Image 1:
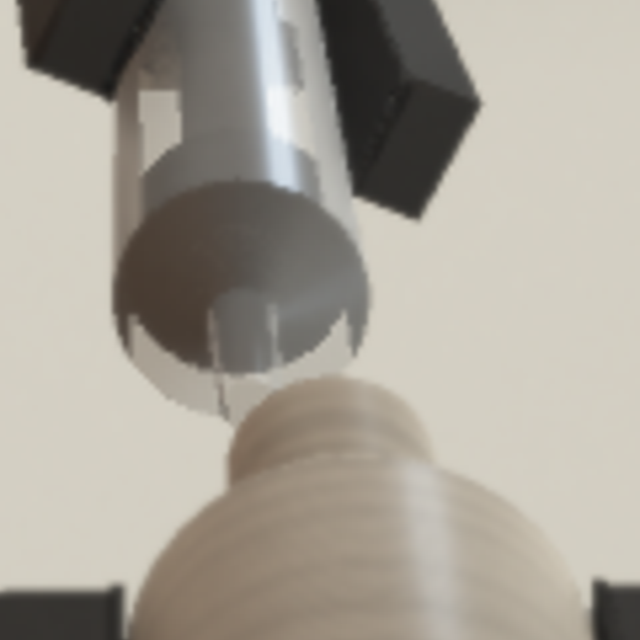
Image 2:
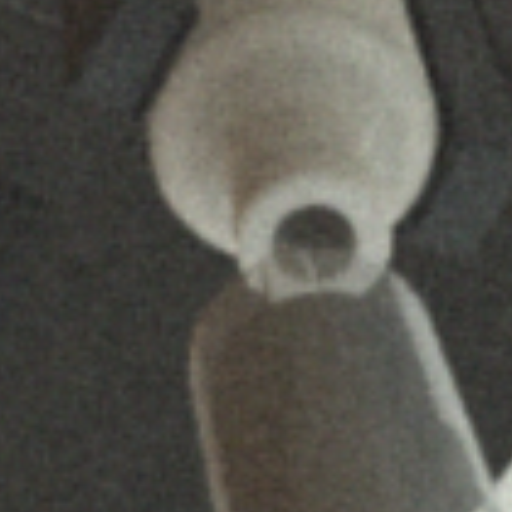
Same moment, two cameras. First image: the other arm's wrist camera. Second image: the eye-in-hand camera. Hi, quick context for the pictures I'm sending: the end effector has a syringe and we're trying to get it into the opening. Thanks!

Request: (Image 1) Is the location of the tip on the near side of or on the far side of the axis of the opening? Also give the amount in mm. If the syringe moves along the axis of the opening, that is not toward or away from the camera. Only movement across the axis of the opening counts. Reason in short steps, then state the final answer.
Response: Image 1: tip at [250, 407], opening at [330, 464]
Image 2: tip at [284, 264], opening at [314, 243]
Let g be the gap along the axis, d the offset away from image 1's camera, and s the offset to the right in image 1
s ≈ -4.1 mm
In image 1 it looks 3.7 mm out along the axis: 0.54 g - 0.84 d - 0.02 s = 3.7
In image 2 it looks -2.3 mm across the axis (right is positive): 0.68 d + 0.73 s = -2.3
Solving: g = 8.3 mm, d = 1.0 mm
=> 1.0 mm to the far side
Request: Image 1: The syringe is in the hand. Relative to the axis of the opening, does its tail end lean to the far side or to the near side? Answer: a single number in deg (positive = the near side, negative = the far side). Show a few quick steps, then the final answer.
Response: Tip at [250, 407]
50 mm back along its center line: [222, 90]
If it were straight, that would be at [216, 41]
The difference has a component of 48.2 px to the far side
At about 12.35 px/mm, that's 48.2 / 12.35 = 3.9 mm
Its tail end leans asin(3.9 / 50) = 4° that way, so its tip points to the near side
=> -4
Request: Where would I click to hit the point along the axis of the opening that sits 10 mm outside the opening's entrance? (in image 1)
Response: [317, 368]
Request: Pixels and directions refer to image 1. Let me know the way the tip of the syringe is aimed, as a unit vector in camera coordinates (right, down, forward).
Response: [-0.03, 0.22, -0.97]
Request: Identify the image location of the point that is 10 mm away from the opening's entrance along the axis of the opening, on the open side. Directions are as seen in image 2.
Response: [328, 315]
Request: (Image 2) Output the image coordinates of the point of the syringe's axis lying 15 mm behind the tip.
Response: [313, 368]
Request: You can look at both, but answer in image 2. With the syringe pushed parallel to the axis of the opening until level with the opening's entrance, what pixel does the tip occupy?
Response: [274, 207]
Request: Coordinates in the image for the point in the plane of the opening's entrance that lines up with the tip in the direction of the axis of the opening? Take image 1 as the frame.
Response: [257, 487]
